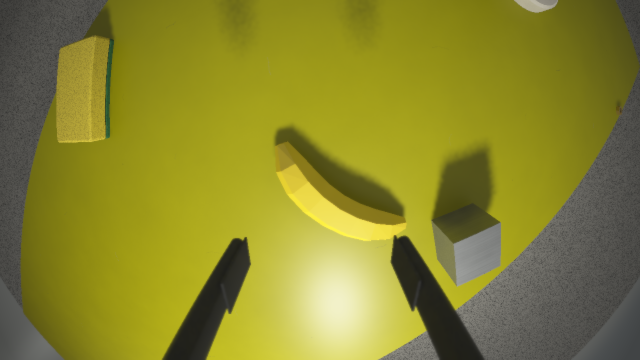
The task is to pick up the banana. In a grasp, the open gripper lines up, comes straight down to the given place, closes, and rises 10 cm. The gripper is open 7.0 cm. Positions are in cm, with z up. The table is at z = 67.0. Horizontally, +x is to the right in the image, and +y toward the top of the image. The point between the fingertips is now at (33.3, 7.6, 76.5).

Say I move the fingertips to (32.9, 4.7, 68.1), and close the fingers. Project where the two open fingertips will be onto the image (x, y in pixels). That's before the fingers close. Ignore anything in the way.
(273, 228) and (358, 227)

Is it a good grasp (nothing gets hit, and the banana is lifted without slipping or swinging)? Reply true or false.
false

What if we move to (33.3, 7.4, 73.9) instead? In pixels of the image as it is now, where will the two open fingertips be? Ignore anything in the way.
(260, 230) and (380, 229)

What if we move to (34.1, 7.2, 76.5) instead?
(266, 258) and (407, 254)

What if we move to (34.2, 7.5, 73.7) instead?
(275, 228) and (394, 226)

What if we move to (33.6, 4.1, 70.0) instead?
(278, 246) and (369, 245)
